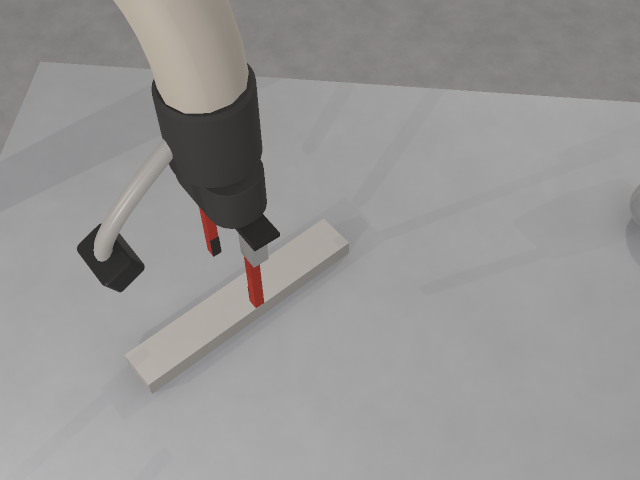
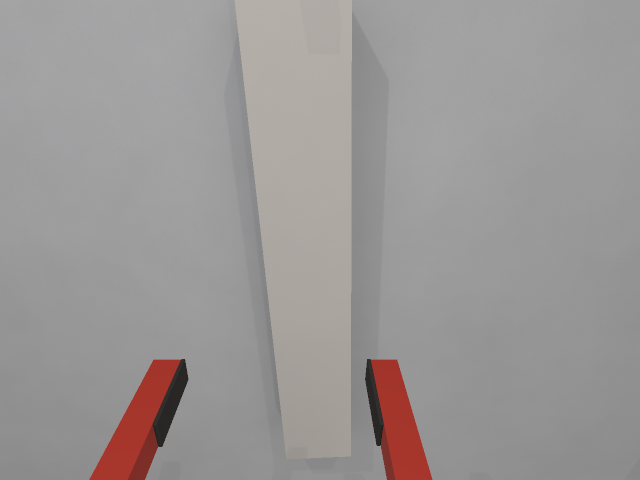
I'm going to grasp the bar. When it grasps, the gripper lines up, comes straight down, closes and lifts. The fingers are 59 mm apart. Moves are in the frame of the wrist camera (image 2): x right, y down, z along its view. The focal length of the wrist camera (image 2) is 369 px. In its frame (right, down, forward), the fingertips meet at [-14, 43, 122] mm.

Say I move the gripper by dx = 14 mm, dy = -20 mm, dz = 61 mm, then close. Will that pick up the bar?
Yes.
